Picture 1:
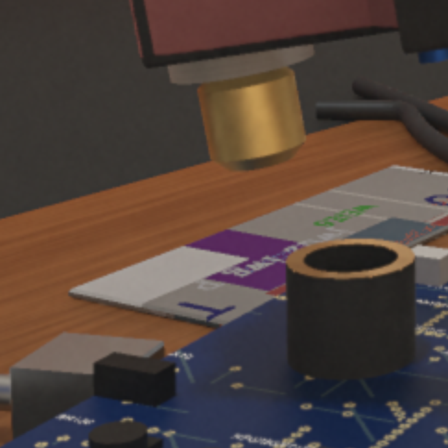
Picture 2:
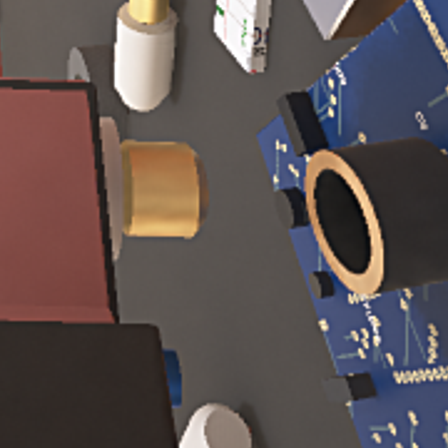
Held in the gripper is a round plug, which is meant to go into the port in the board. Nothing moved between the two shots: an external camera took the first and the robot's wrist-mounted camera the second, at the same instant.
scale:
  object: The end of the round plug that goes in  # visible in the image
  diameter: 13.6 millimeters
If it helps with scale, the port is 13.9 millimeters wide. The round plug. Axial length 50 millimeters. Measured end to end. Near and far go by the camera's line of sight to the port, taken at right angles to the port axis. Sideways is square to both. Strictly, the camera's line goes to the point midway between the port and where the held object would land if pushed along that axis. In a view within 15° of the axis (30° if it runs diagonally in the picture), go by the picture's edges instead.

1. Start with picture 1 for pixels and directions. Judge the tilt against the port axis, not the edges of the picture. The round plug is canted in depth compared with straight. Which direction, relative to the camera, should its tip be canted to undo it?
Away from the camera
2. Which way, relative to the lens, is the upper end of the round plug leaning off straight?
Away from the lens
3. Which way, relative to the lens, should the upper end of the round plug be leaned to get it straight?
Toward the lens
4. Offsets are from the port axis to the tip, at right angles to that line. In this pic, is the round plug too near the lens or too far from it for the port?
Too near
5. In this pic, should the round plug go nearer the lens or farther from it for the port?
Farther
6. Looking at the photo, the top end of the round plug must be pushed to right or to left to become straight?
right
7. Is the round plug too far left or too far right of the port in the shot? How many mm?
Left, 12.6 mm
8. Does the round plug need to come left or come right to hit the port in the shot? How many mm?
Right, 12.6 mm
